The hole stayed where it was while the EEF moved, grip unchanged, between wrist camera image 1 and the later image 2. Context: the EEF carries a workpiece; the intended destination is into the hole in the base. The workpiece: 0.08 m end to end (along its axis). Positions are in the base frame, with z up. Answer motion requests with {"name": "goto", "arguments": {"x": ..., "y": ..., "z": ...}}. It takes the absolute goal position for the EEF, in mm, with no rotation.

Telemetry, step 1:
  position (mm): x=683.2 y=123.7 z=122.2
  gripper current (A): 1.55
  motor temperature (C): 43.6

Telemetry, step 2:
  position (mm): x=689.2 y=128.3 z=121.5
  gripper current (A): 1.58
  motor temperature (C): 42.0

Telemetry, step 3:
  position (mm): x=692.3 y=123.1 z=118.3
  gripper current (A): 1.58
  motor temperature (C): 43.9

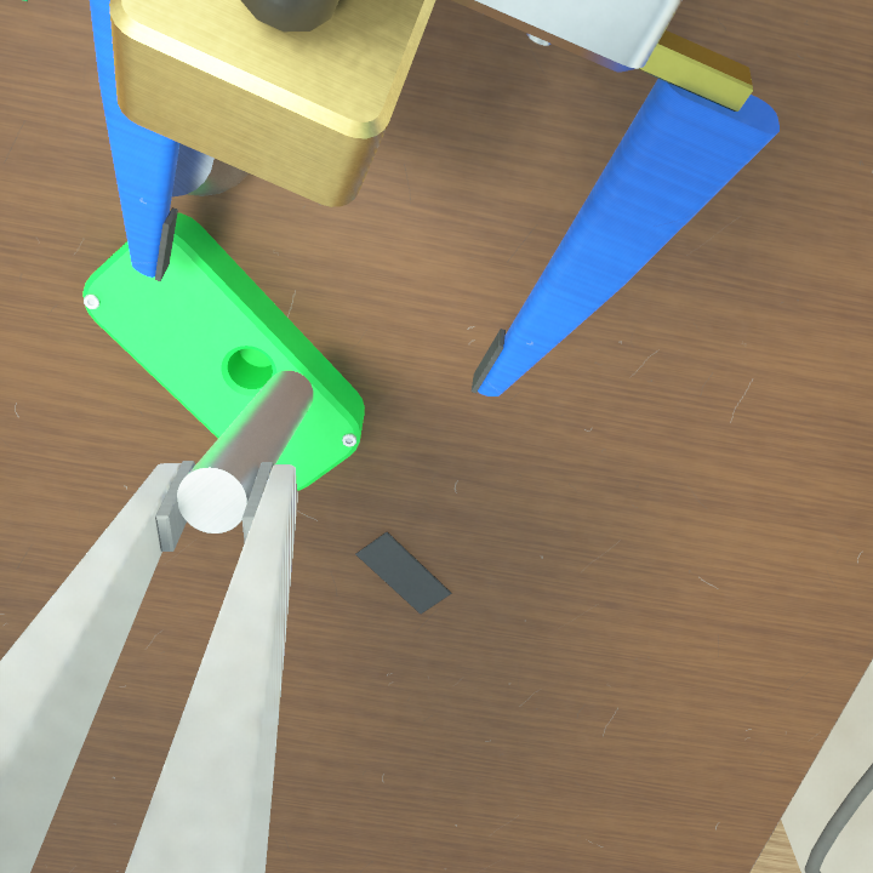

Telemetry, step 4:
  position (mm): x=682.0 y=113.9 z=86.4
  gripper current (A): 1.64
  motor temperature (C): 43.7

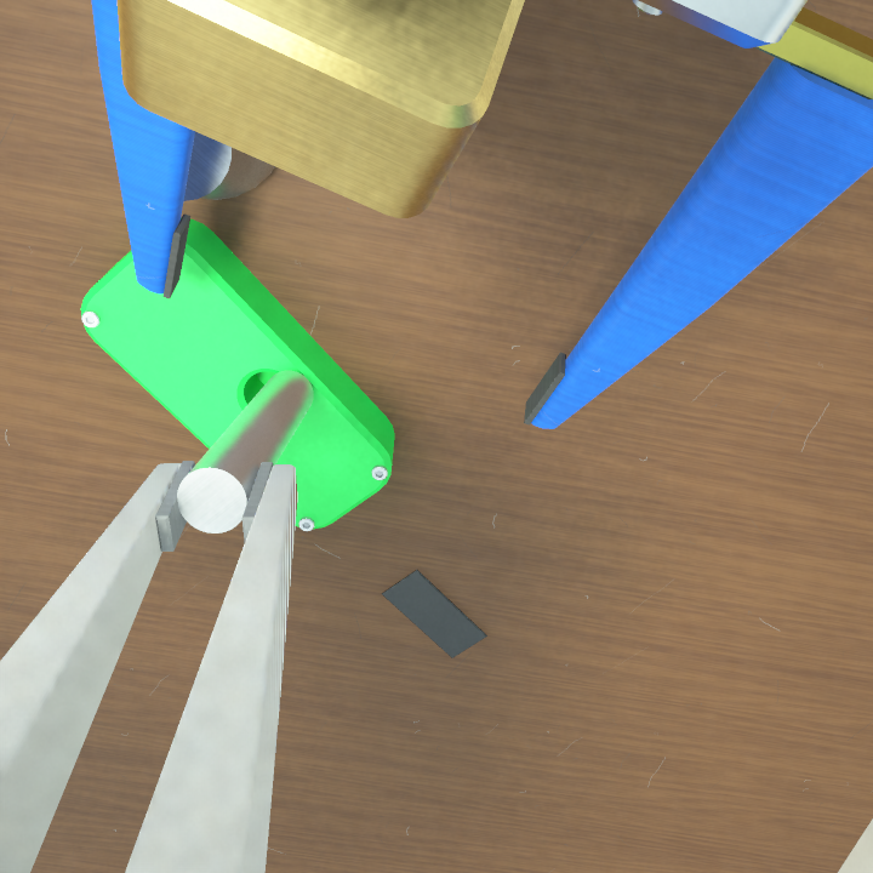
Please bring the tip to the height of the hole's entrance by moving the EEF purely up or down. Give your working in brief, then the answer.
Now at x=682.0 y=113.9 z=86.4
Move by x=0.0 y=0.0 z=-2.6
x: 682.0 + 0.0 = 682.0
y: 113.9 + 0.0 = 113.9
z: 86.4 - 2.6 = 83.8
=> {"name": "goto", "arguments": {"x": 682.0, "y": 113.9, "z": 83.8}}
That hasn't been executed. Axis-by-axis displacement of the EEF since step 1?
x=-1.2 y=-9.8 z=-35.8
